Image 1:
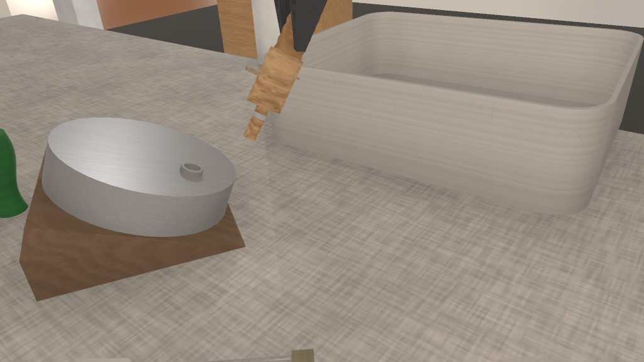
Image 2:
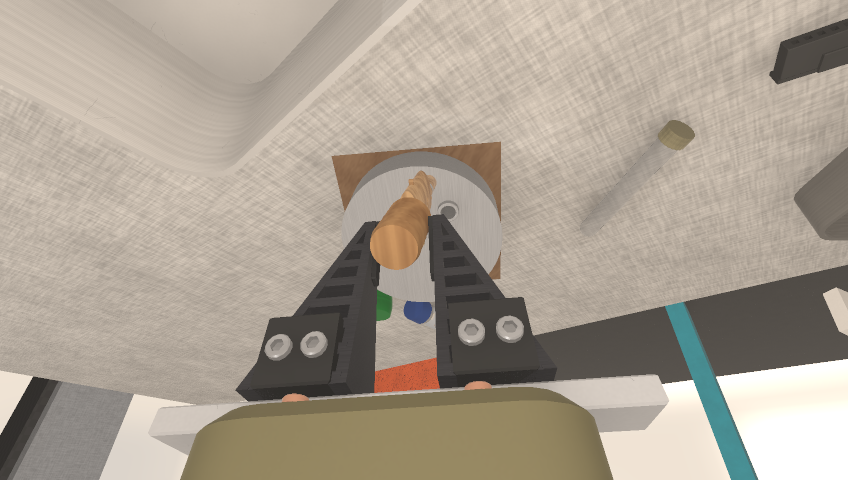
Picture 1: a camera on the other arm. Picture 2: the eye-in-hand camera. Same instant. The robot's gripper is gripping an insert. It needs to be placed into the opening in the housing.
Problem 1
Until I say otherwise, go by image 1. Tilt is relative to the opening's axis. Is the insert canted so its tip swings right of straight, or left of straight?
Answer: Left
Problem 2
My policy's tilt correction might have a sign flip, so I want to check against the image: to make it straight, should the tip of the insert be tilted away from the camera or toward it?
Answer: The tip should be tilted away from the camera.
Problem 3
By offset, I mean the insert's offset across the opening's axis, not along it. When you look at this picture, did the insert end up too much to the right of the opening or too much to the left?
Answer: right
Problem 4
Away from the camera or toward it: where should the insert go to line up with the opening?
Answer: Toward it
